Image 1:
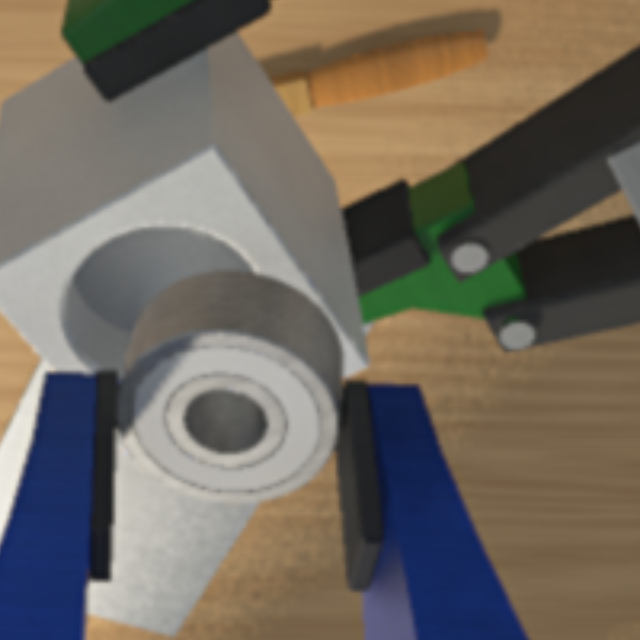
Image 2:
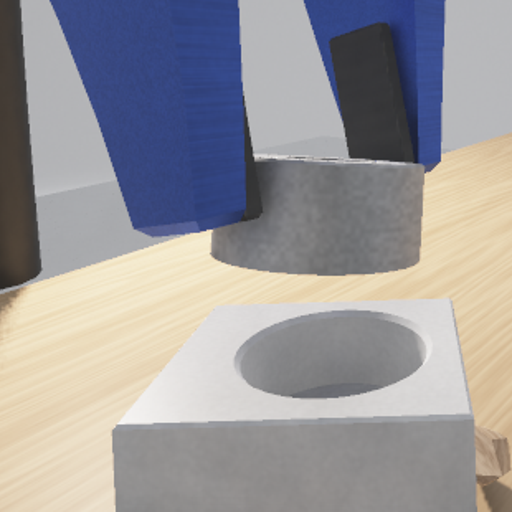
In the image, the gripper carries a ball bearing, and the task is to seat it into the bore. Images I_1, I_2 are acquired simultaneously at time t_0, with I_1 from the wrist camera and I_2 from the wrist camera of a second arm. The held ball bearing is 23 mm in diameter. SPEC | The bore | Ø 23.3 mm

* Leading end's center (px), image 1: (236, 359)
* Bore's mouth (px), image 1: (164, 312)
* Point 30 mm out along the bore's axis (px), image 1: (166, 488)
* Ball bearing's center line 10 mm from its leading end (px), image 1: (226, 418)
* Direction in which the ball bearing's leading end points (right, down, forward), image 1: [0.16, -0.62, 0.77]
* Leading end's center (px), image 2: (317, 253)
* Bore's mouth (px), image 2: (334, 347)
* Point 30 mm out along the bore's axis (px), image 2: (326, 111)
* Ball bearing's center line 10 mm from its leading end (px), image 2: (323, 163)
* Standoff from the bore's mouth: 14.6 mm
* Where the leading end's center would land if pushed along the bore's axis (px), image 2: (322, 381)
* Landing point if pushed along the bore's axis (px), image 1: (230, 281)

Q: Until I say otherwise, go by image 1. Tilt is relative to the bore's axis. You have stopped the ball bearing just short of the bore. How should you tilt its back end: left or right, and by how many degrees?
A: Right, 8°

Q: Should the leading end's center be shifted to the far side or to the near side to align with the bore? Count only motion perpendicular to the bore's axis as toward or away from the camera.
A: Far side

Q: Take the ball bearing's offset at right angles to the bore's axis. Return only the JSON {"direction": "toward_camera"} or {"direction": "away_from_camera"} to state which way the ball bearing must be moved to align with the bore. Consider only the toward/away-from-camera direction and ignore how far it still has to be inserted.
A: {"direction": "away_from_camera"}

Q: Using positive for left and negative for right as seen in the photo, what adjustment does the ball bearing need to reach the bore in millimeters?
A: +7.8 mm

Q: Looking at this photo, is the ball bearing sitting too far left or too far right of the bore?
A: It's sitting too far right.

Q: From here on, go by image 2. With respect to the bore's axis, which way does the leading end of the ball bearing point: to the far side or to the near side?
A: Near side

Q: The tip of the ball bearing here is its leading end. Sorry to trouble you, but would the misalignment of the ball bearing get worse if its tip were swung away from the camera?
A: No
